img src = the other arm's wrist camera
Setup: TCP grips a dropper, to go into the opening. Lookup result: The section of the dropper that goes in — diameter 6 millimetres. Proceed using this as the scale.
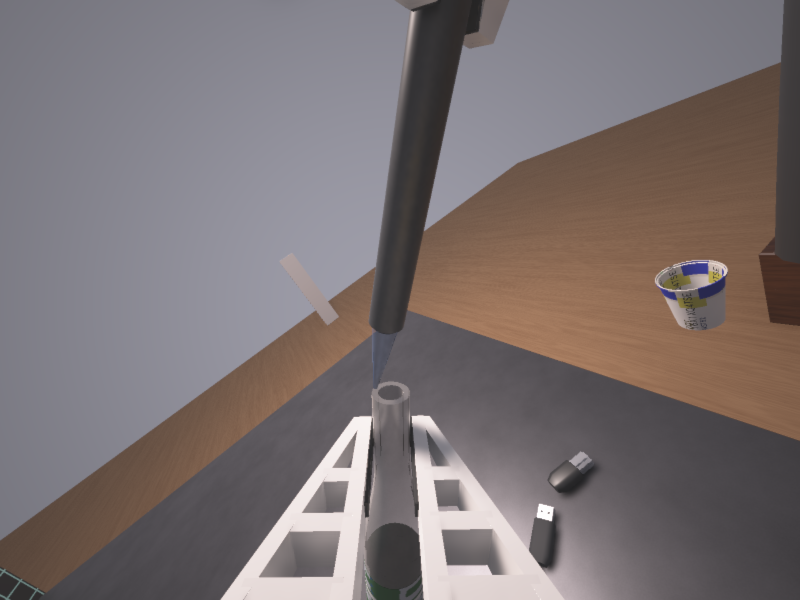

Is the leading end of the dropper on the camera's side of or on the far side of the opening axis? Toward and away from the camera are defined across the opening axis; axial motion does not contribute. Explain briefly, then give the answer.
Tip at (375, 387), opening at (390, 392)
Gap along the axis ≈ 0.7 mm
Pushed straight in, it lands at (375, 389)
Its miss has a component of 3.4 px away from the camera
Scale that way ≈ 2.33 px/mm
Offset = 3.4 / 2.33 = 1.5 mm
=> Far side
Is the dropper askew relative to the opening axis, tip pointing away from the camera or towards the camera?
Away
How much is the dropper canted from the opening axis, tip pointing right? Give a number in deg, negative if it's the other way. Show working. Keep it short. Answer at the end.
Tip at (375, 387)
50 mm back along its center line: (410, 184)
If it were straight, that would be at (365, 175)
The difference has a component of 41.7 px right
At about 5.36 px/mm, that's 41.7 / 5.36 = 7.8 mm
Its tail end leans asin(7.8 / 50) = 9° that way, so its tip points left
=> -9
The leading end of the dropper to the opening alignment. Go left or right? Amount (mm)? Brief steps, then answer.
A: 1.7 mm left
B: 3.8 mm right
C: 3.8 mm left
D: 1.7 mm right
Tip at (375, 387), opening at (390, 392)
Gap along the axis ≈ 0.7 mm
Pushed straight in, it lands at (375, 389)
Its miss has a component of 15.2 px left
Scale that way ≈ 3.95 px/mm
Offset = 15.2 / 3.95 = 3.8 mm
=> B
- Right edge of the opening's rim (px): (403, 391)
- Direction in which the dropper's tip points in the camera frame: [-0.15, 0.83, 0.53]
